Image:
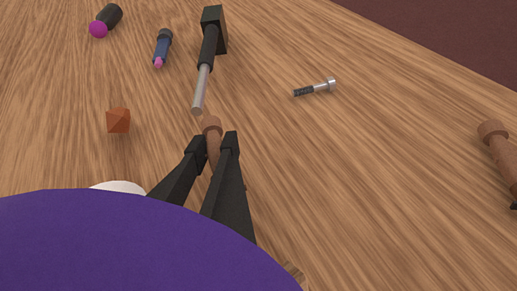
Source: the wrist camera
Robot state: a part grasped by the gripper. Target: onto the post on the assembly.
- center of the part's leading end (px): (210, 122)
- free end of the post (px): (196, 111)
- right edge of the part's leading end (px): (220, 123)
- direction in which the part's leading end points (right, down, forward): [-0.22, -0.69, 0.69]
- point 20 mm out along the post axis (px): (192, 132)
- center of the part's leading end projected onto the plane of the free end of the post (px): (212, 112)
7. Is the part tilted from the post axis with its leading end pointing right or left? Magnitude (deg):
left, 11°
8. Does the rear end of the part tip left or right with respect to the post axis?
right
